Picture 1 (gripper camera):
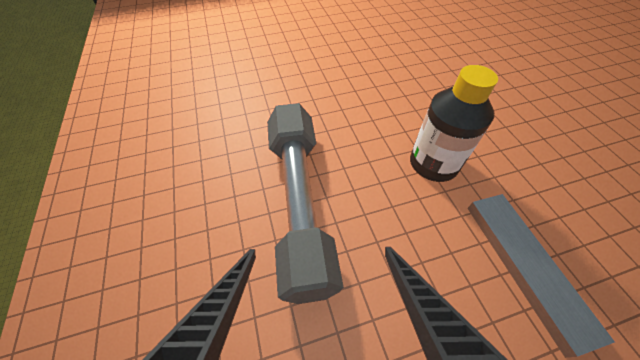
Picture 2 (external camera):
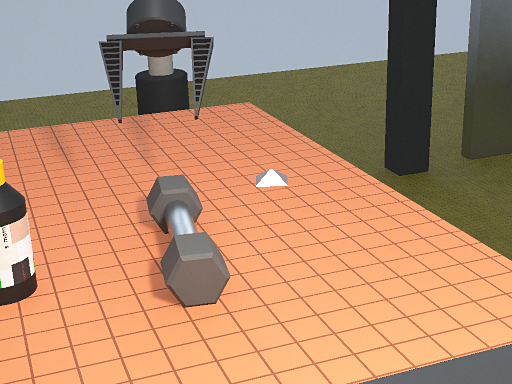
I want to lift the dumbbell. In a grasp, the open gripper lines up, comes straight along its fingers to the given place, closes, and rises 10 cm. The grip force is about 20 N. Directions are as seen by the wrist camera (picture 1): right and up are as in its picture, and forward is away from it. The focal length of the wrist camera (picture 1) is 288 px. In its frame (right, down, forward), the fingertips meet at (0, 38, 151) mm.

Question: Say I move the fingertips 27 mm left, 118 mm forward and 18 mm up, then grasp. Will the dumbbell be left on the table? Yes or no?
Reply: No

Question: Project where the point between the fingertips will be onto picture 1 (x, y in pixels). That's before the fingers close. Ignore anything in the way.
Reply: (290, 201)

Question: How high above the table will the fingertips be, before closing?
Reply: 13 mm

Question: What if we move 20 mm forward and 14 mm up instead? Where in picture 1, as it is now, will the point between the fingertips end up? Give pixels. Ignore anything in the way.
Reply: (320, 220)

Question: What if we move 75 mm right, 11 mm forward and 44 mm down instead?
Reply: (453, 325)

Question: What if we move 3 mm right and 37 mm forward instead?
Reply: (325, 238)

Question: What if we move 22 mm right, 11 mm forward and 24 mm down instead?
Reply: (358, 290)

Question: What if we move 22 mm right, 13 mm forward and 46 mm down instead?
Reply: (358, 327)

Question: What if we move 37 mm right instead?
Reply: (391, 252)

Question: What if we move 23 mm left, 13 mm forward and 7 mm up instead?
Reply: (279, 234)

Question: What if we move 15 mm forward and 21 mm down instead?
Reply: (320, 282)
